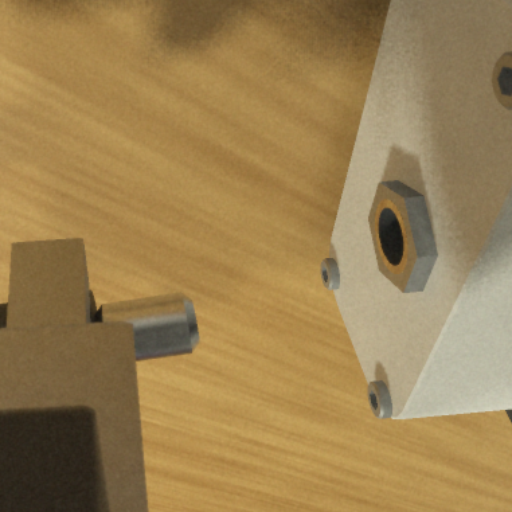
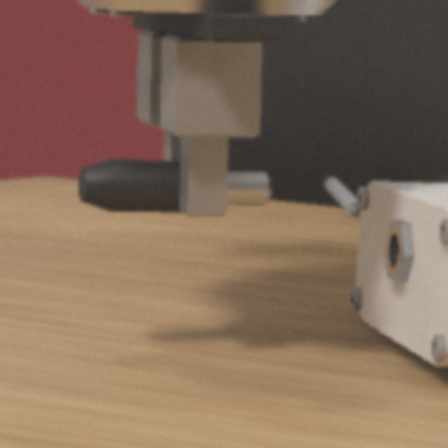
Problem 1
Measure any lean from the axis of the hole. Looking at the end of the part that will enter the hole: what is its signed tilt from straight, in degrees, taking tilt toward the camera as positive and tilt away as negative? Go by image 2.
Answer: -5°

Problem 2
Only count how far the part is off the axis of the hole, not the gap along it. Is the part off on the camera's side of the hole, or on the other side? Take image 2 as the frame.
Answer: the other side

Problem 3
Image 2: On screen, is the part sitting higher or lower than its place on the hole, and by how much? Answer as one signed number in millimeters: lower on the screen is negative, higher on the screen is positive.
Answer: +15.2 mm
